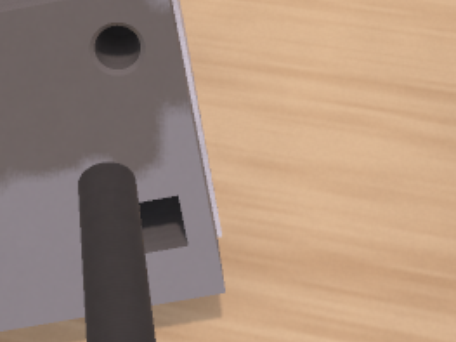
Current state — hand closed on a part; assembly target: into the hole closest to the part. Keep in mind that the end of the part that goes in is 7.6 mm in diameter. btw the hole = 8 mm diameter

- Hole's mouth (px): (117, 49)
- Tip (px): (107, 184)
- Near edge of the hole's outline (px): (119, 27)
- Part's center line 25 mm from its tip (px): (120, 336)
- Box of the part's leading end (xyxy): [77, 162, 136, 205]
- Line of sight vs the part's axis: 42°
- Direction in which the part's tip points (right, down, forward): [-0.09, -0.58, 0.81]
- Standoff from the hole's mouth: 45.8 mm
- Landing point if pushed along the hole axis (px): (115, 69)
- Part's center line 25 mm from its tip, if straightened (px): (99, 284)
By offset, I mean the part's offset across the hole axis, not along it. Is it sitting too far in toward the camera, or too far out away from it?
Too far out away from it
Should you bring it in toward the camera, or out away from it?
In toward the camera
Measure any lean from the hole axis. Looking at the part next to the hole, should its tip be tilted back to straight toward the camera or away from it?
Its tip should be tilted back away from the camera.
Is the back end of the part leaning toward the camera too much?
No
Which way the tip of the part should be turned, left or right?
It should be turned to the right.
